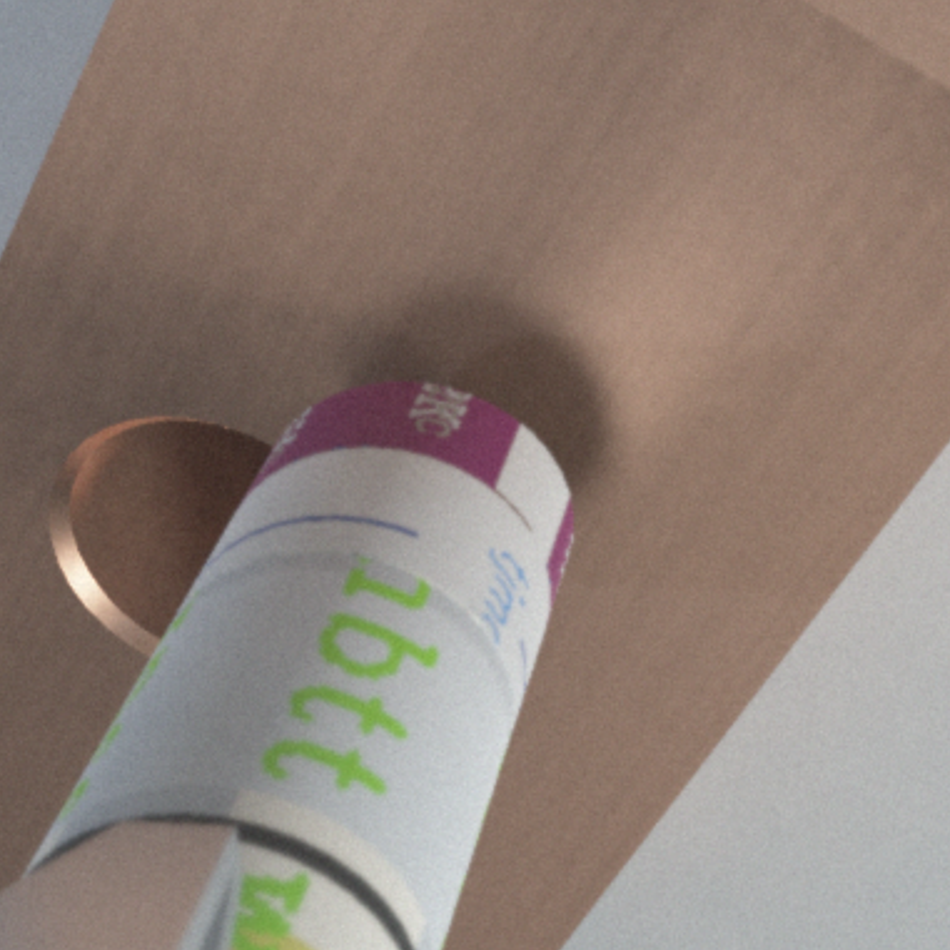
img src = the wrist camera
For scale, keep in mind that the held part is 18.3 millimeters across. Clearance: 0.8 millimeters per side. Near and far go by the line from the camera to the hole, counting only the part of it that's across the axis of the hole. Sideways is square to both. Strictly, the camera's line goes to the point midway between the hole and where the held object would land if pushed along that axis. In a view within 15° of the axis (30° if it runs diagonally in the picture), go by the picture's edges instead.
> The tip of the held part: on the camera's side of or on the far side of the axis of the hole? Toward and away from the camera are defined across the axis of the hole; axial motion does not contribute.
camera's side

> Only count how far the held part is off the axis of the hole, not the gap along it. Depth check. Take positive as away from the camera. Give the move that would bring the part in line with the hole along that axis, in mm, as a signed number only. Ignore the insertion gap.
+17.8

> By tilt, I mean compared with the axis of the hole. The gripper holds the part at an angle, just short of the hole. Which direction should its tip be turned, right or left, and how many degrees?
Right, 4.9 degrees

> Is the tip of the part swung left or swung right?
It's swung left.

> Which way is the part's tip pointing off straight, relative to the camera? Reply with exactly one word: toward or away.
away

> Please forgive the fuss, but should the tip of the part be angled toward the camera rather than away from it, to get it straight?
Yes

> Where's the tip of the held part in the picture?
(420, 508)

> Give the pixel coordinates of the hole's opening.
(209, 555)

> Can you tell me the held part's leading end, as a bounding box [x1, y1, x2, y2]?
[265, 378, 574, 631]

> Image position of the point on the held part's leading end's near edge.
(495, 401)

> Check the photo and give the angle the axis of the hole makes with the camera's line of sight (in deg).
47.5°

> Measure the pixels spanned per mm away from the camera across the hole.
11.3

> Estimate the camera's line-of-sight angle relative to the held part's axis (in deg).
38.8°

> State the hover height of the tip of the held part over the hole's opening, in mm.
5.3 mm

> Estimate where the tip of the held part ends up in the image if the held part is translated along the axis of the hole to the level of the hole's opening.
(453, 456)

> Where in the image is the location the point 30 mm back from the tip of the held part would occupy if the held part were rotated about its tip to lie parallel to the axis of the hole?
(168, 911)
